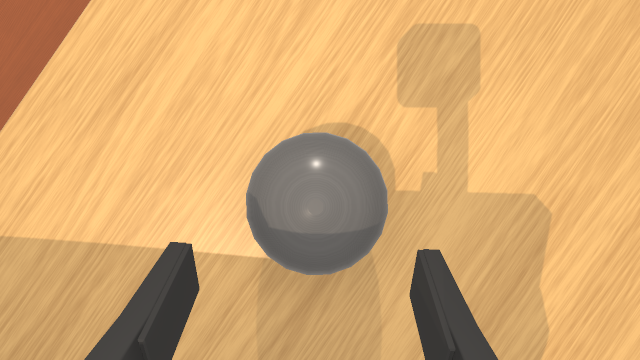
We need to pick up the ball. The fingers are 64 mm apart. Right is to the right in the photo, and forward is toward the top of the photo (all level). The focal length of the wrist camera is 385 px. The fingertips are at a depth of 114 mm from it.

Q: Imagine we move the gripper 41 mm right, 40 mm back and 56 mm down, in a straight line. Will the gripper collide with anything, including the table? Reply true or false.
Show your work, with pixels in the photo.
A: Path of the gripper's tip: (304, 269) to (403, 333)
Height above the table: 91 mm to 35 mm
Nothing is in the way.
Answer: false
